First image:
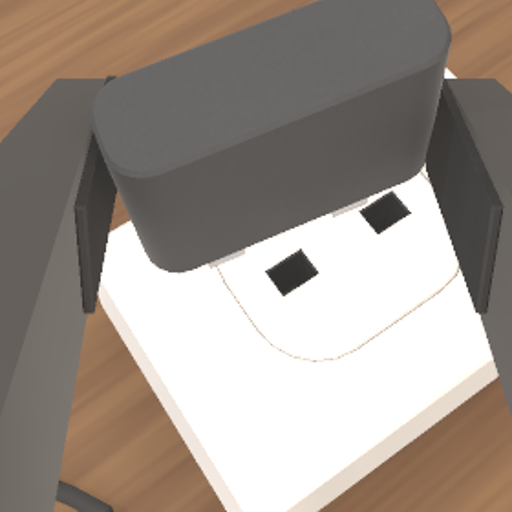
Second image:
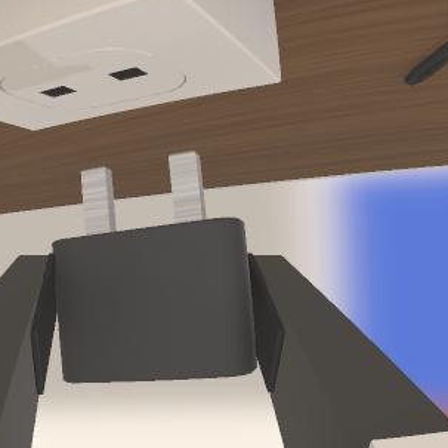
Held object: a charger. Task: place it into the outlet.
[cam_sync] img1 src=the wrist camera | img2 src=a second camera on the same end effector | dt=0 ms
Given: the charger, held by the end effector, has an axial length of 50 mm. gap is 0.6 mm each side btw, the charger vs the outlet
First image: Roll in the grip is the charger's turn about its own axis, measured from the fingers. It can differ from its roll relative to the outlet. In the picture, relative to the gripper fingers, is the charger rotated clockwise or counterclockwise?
It's rotated counterclockwise.

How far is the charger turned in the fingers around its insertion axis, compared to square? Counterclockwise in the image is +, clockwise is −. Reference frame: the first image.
21.8°

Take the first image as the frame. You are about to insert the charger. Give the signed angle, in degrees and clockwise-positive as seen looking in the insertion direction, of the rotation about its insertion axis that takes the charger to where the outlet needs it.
-11.7°

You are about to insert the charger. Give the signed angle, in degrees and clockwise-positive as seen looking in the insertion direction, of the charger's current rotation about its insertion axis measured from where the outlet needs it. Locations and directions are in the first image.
+11.7°

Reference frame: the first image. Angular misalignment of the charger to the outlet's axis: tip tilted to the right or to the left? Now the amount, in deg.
3.4 degrees right

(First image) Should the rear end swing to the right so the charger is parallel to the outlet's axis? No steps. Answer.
yes

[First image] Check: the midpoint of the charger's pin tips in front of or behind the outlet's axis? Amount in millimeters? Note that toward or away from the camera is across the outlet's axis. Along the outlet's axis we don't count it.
8.9 mm in front

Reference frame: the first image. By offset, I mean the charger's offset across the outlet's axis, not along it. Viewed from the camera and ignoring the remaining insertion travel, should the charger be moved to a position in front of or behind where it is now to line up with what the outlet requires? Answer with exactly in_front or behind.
behind

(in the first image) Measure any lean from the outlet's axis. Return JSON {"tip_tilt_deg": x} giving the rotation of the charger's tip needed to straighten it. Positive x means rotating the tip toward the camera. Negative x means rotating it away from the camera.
{"tip_tilt_deg": 3.1}

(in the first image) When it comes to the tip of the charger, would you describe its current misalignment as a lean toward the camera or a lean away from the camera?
Away
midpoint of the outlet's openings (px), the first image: [339, 241]
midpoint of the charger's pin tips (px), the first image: [285, 226]
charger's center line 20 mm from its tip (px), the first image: [280, 174]
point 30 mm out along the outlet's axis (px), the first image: [354, 166]
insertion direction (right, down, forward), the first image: [0.02, 0.56, 0.83]
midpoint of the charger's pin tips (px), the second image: [138, 161]
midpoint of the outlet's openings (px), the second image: [91, 83]
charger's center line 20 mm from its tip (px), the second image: [146, 246]
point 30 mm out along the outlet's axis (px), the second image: [92, 199]
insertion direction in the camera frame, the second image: [-0.02, -1.00, 0.05]
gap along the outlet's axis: 22.2 mm
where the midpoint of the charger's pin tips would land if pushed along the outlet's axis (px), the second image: [136, 72]
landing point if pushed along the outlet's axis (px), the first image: [281, 277]

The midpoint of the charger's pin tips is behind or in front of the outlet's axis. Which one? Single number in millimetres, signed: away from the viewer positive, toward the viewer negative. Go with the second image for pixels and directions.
-7.1

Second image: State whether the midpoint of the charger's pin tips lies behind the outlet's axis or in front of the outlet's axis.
in front
